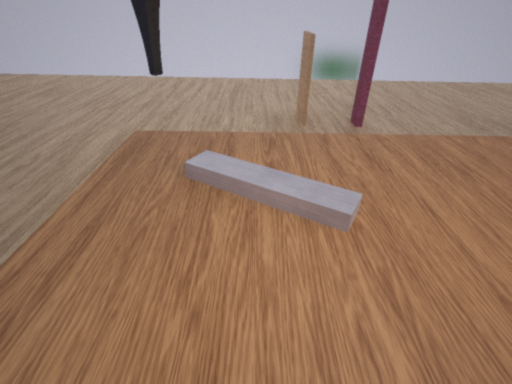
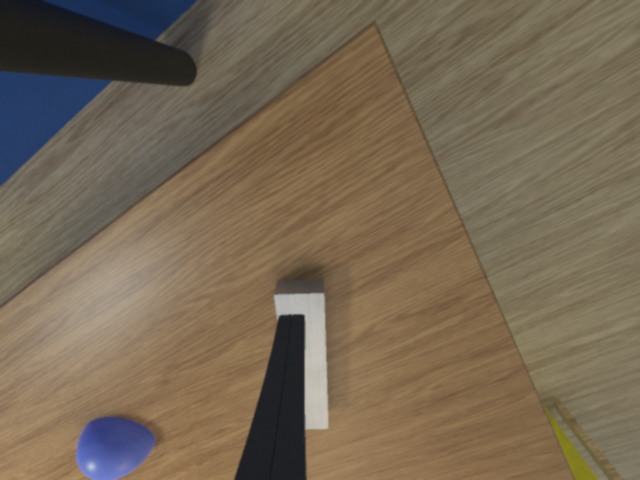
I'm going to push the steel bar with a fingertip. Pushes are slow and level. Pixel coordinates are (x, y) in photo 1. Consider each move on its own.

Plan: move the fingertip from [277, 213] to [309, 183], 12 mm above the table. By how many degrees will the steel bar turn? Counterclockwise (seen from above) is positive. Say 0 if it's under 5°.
25

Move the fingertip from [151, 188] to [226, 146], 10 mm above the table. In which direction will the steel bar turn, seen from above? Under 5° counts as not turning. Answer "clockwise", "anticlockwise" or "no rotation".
clockwise

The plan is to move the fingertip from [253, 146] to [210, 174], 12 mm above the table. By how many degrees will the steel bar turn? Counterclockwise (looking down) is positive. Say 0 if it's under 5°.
24

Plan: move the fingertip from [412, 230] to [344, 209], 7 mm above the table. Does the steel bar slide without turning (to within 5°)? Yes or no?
Yes

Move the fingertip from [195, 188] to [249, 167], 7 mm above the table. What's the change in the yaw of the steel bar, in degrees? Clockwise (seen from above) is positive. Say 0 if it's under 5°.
29

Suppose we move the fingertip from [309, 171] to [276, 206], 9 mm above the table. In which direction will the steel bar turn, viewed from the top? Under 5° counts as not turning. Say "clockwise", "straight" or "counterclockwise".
clockwise
